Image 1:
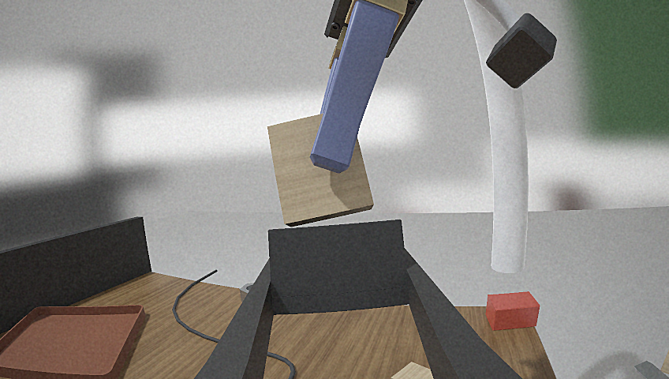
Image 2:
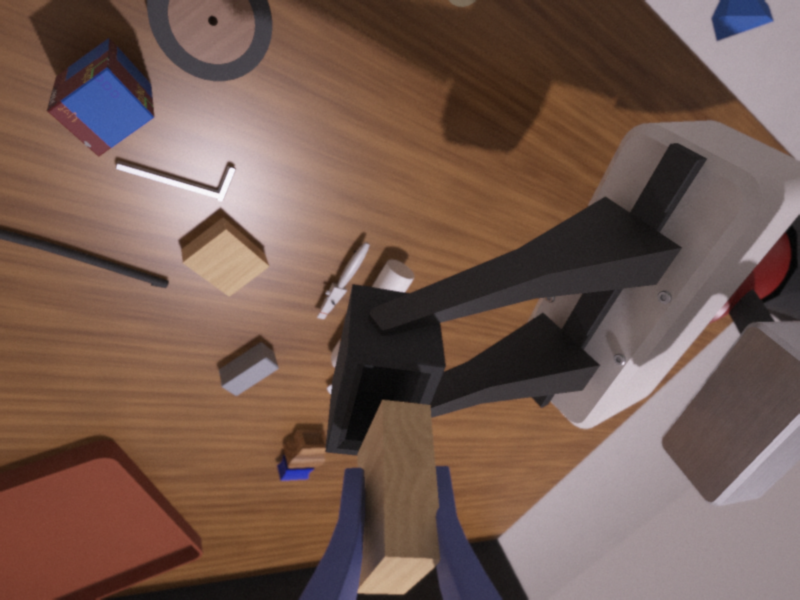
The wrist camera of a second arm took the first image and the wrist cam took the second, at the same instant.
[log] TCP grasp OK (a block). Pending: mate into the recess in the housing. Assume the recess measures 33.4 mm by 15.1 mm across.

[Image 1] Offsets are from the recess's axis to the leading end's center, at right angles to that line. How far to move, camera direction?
3 mm away from the camera.

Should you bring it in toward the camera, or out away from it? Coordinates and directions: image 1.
Out away from it

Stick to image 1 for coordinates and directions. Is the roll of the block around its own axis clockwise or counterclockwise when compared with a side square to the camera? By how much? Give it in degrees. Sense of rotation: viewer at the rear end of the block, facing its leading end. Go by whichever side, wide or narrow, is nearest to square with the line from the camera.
clockwise, 2°

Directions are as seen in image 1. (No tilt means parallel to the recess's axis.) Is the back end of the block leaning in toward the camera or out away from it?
toward

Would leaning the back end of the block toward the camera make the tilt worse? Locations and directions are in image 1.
Yes

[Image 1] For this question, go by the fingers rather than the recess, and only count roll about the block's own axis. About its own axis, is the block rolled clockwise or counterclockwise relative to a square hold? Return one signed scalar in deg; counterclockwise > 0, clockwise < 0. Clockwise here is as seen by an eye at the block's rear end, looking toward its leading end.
-15

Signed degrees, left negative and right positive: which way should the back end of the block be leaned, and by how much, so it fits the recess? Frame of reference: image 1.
+8°

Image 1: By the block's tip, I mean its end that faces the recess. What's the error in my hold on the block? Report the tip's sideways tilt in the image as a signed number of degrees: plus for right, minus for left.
8°

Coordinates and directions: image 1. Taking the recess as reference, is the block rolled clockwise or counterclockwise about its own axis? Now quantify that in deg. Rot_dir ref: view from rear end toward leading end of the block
clockwise, 2°

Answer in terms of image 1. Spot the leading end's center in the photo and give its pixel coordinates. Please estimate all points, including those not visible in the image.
(330, 216)

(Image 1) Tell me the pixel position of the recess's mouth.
(335, 229)

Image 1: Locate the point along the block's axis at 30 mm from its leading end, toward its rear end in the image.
(313, 137)

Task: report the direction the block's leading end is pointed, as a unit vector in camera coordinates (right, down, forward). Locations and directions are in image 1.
[0.21, 0.96, -0.20]

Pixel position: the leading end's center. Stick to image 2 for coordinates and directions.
(391, 430)

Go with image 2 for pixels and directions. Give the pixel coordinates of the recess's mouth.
(380, 413)

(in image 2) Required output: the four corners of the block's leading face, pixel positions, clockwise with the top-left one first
(382, 399), (430, 404), (398, 456), (357, 453)

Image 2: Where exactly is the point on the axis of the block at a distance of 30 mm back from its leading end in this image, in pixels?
(394, 548)

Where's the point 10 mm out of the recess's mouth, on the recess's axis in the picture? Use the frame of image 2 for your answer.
(380, 444)

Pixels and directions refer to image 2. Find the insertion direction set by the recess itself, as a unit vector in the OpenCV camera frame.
[-0.03, -0.64, 0.76]

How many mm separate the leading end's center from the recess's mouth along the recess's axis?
4 mm

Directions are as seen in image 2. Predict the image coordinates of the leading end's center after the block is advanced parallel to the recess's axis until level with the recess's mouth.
(391, 418)

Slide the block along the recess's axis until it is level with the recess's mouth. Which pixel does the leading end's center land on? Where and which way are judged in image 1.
(330, 228)
